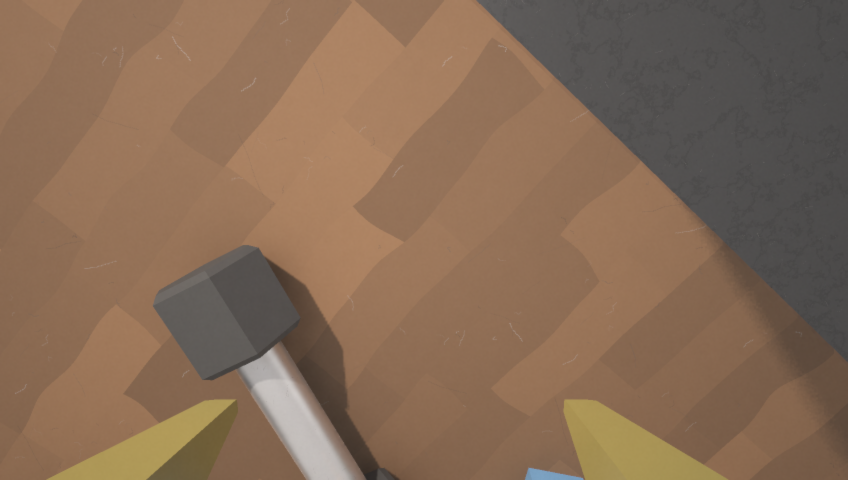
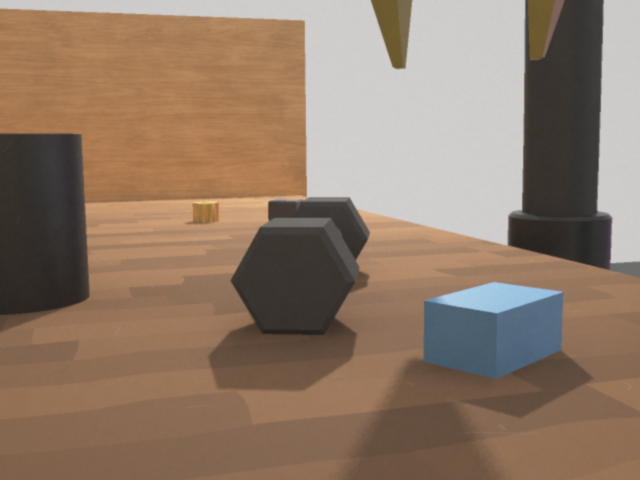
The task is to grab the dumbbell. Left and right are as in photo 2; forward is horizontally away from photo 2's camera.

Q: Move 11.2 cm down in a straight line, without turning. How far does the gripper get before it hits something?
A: All the way
